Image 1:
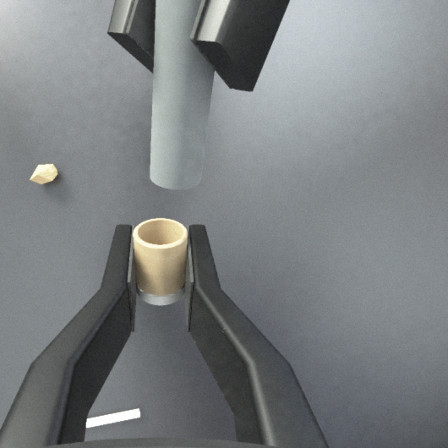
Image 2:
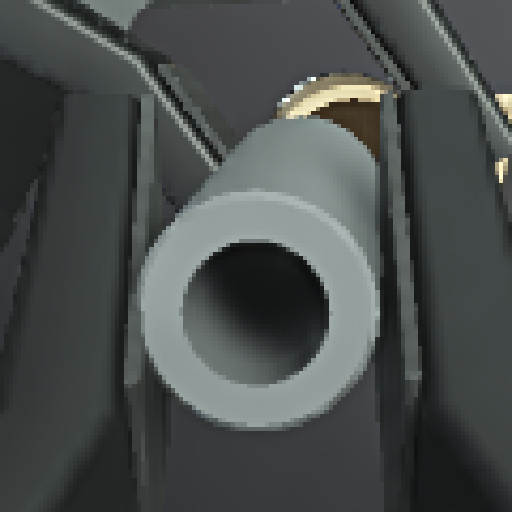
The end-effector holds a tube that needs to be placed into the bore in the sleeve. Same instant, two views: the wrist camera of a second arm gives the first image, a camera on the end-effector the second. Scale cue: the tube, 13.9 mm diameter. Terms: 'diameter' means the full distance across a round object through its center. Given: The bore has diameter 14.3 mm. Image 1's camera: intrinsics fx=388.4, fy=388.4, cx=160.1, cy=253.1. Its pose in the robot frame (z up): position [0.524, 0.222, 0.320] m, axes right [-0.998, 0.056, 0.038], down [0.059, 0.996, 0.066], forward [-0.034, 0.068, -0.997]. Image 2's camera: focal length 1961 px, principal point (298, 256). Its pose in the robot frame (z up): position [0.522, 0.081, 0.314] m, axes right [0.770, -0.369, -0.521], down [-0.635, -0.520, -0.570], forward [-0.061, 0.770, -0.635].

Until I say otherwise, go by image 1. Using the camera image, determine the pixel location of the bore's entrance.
(160, 231)
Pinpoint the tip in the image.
(175, 177)
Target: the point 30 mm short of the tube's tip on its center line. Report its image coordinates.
(185, 56)
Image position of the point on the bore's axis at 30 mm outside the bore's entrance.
(159, 136)
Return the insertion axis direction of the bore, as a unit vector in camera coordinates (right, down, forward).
[0.01, 0.81, 0.59]
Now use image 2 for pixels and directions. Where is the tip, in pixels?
(300, 199)
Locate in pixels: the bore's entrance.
(353, 175)
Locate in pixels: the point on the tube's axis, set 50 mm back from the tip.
(259, 304)
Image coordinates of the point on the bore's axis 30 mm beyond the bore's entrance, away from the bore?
(371, 216)
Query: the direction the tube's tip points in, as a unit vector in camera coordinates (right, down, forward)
[0.05, -0.15, 0.99]
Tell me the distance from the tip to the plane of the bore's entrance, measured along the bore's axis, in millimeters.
20 mm
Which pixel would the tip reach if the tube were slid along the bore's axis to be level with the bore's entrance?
(296, 174)
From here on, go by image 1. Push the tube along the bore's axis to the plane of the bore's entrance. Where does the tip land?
(174, 237)
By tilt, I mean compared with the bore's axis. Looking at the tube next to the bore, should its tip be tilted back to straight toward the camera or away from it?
Its tip should be tilted back toward the camera.
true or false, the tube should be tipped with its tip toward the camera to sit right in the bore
true
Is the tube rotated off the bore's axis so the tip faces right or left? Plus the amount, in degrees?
left, 3 degrees
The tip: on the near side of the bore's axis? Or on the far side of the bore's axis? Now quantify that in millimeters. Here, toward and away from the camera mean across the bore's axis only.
near side, 3 mm
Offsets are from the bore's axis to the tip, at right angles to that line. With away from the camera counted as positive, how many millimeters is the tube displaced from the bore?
-3 mm
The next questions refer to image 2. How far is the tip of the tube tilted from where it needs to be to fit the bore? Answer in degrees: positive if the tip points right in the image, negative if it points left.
+4°
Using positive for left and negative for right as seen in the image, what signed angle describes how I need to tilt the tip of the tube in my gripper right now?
4°
